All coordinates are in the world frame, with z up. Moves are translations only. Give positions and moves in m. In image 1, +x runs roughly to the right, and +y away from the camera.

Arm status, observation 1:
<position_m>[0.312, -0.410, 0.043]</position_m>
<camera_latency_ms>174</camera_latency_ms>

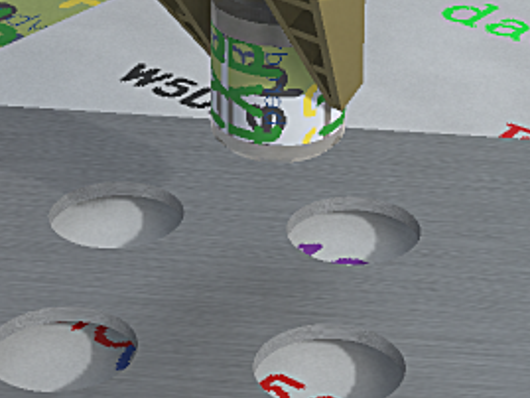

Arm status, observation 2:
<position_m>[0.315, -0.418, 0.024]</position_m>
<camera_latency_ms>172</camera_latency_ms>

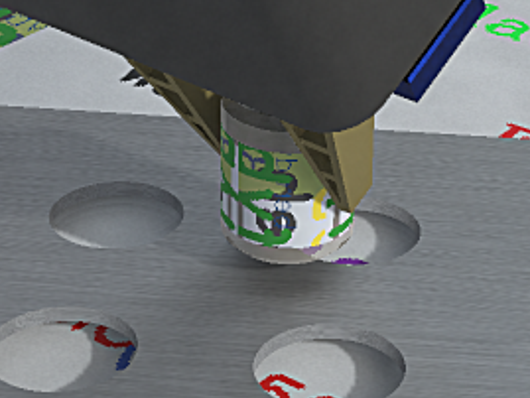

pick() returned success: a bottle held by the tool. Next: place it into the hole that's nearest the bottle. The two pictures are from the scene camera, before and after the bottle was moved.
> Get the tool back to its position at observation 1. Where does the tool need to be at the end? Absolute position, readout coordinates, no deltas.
[0.312, -0.410, 0.043]
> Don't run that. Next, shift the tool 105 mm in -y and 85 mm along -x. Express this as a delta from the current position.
[-0.085, -0.105, 0.000]
